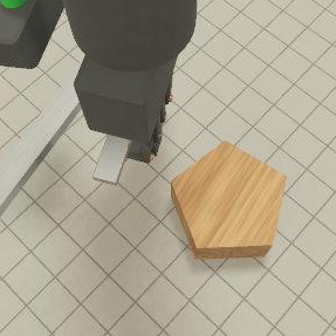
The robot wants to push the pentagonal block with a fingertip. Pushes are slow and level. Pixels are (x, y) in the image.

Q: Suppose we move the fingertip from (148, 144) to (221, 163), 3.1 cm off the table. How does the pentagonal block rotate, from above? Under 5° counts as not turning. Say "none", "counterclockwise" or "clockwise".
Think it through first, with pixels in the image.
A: In the image, it goes mostly right.
The center of mass is at (228, 204). Projected to the push's height, it's at (229, 198).
The push's line passes above the center of mass.
Pushing right, above the center of mass, turns it clockwise.
Answer: clockwise
